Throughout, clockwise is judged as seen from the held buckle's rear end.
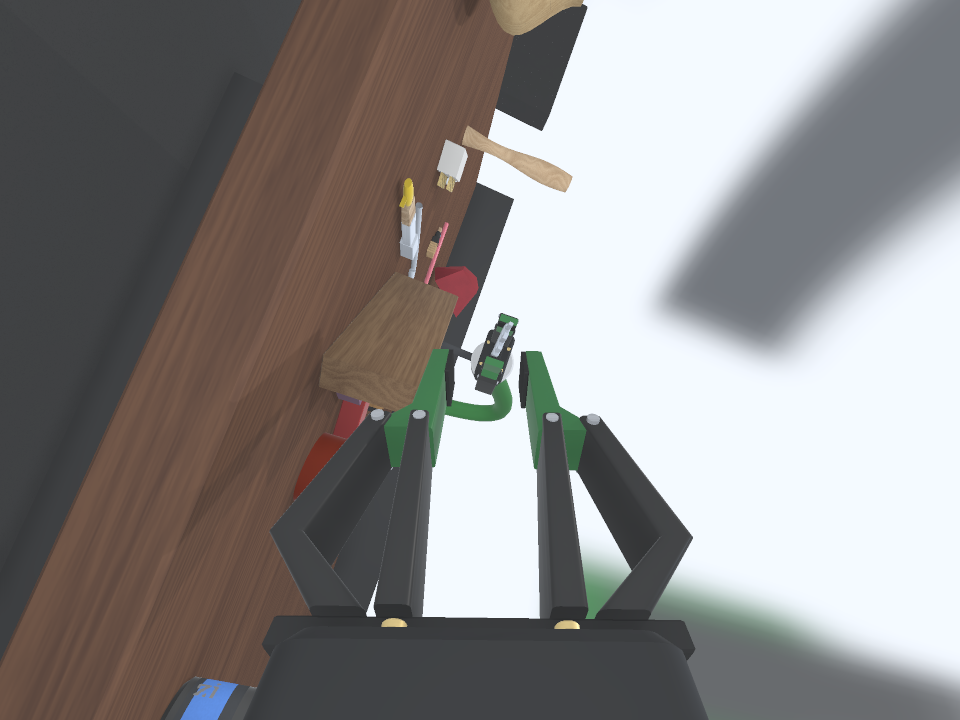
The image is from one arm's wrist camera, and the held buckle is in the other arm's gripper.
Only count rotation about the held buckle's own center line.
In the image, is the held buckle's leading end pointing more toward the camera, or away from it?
Toward
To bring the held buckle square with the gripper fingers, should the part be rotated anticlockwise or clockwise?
Clockwise
